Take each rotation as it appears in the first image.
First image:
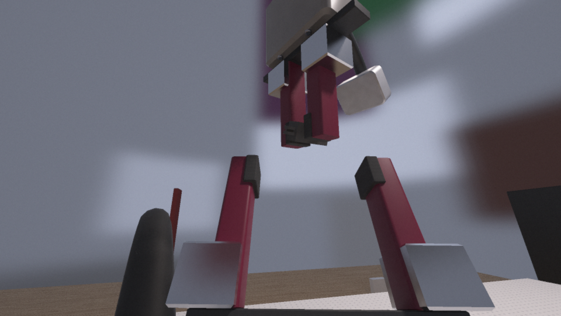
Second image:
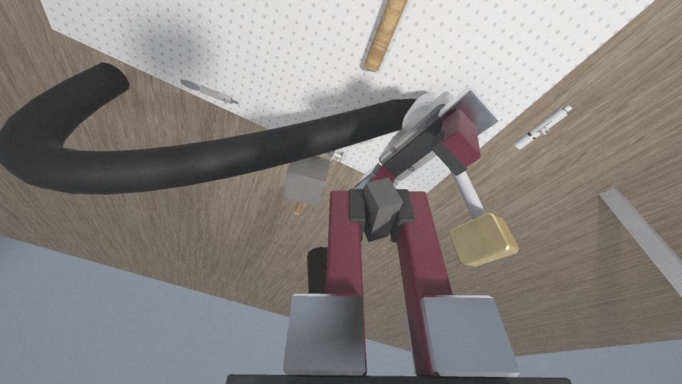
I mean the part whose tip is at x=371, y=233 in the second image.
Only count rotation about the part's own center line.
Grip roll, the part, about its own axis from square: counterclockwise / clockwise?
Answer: Clockwise
